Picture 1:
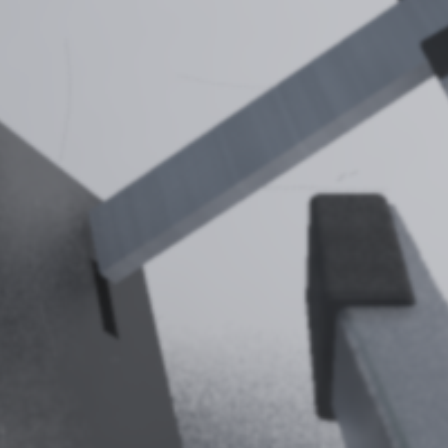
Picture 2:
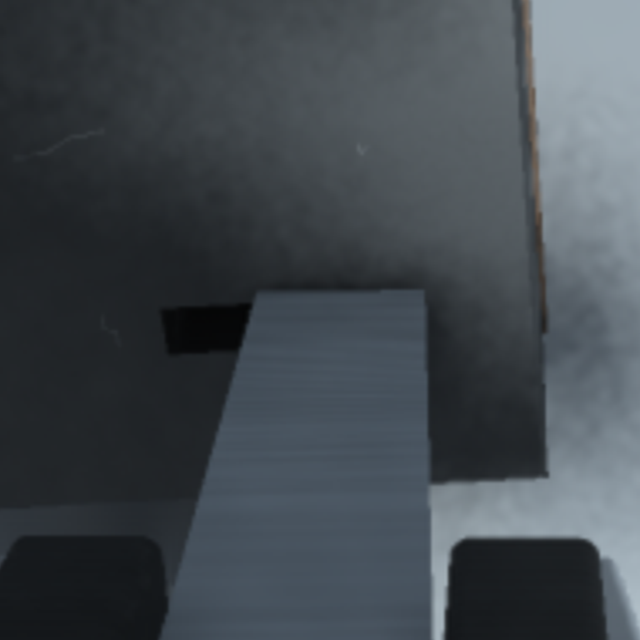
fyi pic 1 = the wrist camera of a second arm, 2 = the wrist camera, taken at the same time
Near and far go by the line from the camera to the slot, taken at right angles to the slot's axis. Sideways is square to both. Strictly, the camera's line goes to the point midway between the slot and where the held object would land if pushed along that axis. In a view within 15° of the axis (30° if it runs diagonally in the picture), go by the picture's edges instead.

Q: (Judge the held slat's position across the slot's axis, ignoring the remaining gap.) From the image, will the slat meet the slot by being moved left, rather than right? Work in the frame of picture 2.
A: Yes

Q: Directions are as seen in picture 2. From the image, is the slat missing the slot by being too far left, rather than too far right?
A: No
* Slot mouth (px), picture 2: (247, 327)

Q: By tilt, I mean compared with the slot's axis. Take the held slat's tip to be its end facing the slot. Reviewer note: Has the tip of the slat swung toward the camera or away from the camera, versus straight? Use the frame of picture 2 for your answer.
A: The tip has swung 3° away from the camera.
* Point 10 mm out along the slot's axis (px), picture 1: (150, 272)
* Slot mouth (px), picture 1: (104, 298)
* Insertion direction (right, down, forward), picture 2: [-0.03, -0.49, 0.87]

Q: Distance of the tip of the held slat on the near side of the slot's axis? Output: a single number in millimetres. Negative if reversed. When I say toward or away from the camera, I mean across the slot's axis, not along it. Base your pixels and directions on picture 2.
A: 5.5
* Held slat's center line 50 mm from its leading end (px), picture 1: (328, 95)
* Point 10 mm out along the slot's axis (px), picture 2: (233, 363)
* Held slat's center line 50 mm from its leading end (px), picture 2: (317, 521)
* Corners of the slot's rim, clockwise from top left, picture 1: (90, 257), (105, 267), (119, 340), (103, 330)

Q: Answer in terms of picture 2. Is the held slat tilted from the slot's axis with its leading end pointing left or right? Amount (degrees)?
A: Left, 2°

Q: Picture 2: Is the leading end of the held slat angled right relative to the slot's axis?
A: No
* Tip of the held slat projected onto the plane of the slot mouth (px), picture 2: (344, 304)
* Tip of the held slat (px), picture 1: (100, 247)
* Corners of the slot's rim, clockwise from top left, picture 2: (159, 308), (329, 298), (334, 345), (167, 355)
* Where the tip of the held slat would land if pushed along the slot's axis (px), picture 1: (91, 252)
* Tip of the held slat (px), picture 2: (342, 311)
